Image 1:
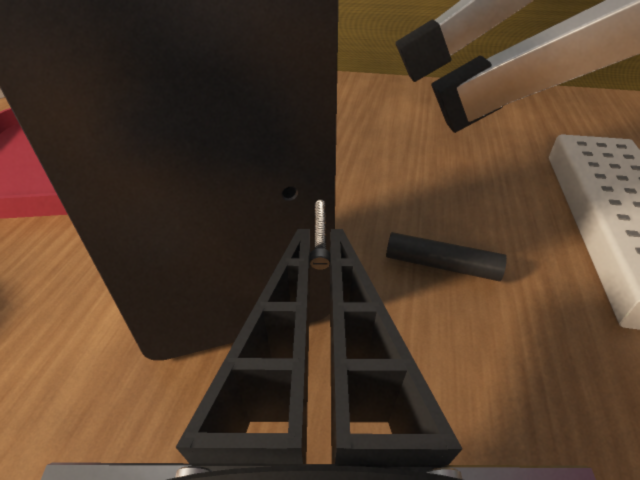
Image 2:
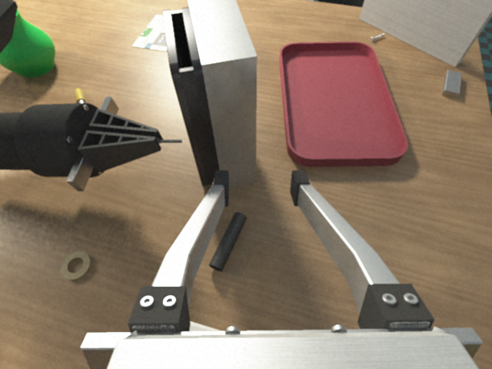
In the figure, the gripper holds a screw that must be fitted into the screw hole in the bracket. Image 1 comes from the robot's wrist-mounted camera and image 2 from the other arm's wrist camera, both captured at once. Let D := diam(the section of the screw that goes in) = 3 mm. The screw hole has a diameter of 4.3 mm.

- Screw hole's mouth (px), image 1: (289, 193)
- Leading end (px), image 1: (320, 203)
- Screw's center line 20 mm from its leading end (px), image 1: (320, 253)
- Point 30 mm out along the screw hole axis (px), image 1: (317, 257)
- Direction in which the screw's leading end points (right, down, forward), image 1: [0.00, -0.74, 0.67]
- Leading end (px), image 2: (181, 141)
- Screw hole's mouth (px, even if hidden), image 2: (188, 132)
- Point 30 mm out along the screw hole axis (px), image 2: (152, 138)
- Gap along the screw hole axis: 6.9 mm
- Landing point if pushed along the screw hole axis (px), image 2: (189, 139)
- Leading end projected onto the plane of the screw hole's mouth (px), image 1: (314, 190)
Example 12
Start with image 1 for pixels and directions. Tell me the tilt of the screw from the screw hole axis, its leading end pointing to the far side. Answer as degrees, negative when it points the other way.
0
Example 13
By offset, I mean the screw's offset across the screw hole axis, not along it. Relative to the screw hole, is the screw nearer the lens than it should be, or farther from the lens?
Farther
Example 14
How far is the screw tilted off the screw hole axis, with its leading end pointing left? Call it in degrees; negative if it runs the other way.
-18
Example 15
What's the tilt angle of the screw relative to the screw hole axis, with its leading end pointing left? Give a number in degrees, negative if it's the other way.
-18
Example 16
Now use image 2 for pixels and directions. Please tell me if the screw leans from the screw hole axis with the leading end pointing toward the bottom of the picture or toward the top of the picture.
Down
